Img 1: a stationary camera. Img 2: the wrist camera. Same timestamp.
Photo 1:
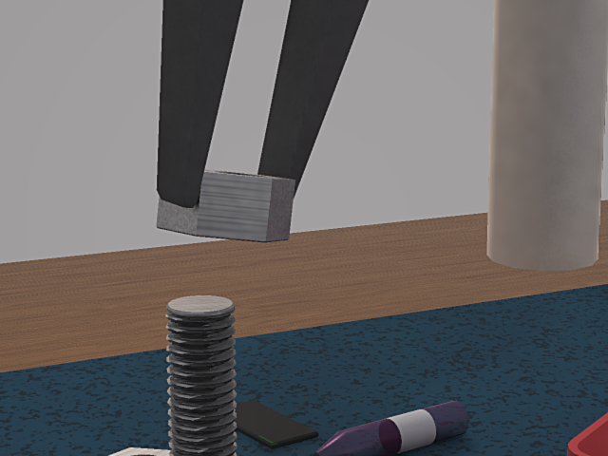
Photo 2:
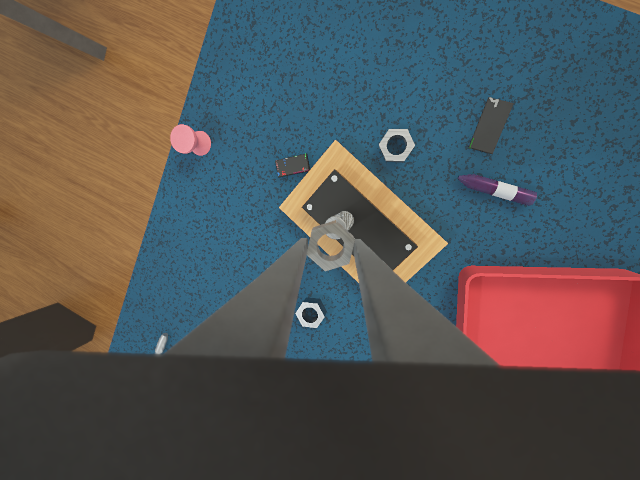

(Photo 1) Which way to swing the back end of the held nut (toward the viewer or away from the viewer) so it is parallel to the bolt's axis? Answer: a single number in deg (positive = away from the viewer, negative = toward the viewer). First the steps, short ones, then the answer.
Leading end at [223, 234]
10 mm back along its center line: [227, 189]
If it were straight, that would be at [222, 189]
The difference has a component of 0.9 px away from the viewer
At about 0.76 px/mm, that's 0.9 / 0.76 = 1.2 mm
Its back end leans asin(1.2 / 10) = 7° that way, so its leading end points toward the viewer
Answer: -7
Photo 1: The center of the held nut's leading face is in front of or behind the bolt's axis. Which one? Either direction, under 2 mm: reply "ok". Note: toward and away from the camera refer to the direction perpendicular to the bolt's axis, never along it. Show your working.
Leading end at [223, 234], bolt at [200, 303]
Gap along the axis ≈ 16.8 mm
Pushed straight on, it lands at [224, 308]
Its miss has a component of 5.3 px toward the viewer
Scale that way ≈ 1.16 px/mm
Offset = 5.3 / 1.16 = 4.6 mm
Answer: In front
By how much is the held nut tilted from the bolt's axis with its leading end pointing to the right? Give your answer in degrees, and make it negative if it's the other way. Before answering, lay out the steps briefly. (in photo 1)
Leading end at [223, 234]
10 mm back along its center line: [227, 189]
If it were straight, that would be at [222, 189]
The difference has a component of 5.4 px to the right
At about 4.57 px/mm, that's 5.4 / 4.57 = 1.2 mm
Its back end leans asin(1.2 / 10) = 7° that way, so its leading end points to the left
Answer: -7
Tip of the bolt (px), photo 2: [334, 228]
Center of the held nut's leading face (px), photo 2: [330, 242]
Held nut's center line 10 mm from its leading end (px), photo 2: [330, 246]
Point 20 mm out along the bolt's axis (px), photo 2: [329, 232]
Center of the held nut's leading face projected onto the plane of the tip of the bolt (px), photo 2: [334, 238]
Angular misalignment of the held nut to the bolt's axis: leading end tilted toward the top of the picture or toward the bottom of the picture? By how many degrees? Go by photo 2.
0°
